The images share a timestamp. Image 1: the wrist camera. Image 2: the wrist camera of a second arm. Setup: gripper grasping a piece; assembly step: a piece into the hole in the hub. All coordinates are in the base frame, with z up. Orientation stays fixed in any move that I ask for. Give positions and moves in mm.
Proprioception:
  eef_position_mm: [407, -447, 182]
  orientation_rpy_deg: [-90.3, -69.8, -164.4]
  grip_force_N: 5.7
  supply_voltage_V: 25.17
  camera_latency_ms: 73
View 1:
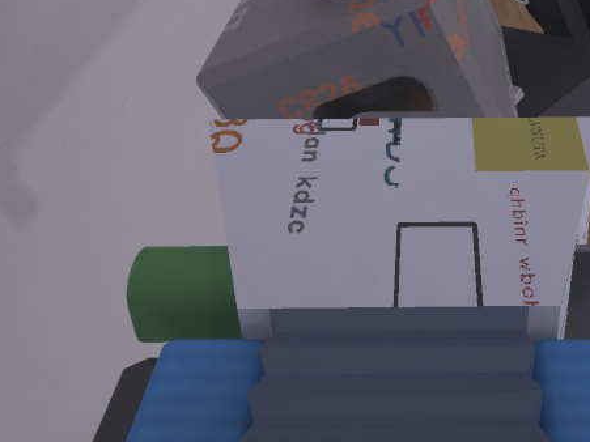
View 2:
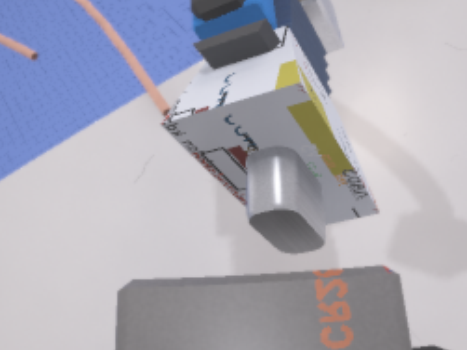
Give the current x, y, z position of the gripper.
[407, -447, 182]
